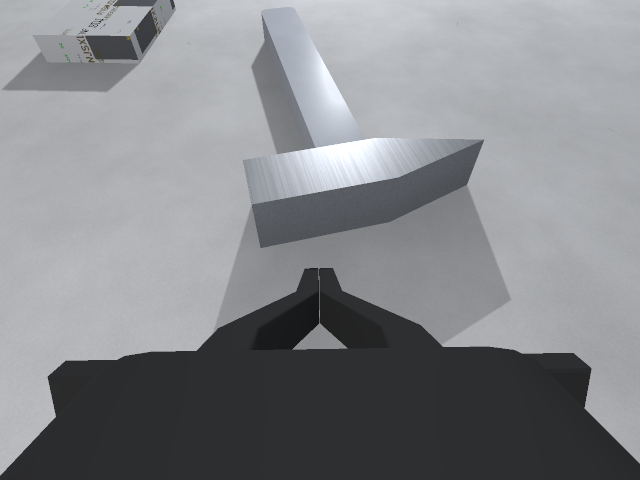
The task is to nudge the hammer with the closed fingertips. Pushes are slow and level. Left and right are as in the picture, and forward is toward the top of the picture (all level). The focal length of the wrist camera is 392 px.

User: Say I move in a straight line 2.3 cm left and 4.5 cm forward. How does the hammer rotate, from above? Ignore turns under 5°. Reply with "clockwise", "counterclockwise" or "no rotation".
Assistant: clockwise

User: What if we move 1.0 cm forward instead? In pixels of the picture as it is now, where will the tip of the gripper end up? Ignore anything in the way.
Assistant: (319, 260)

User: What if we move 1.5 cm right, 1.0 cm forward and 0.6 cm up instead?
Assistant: (360, 250)

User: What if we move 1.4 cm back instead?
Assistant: (319, 318)

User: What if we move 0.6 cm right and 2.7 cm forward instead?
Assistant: (333, 226)
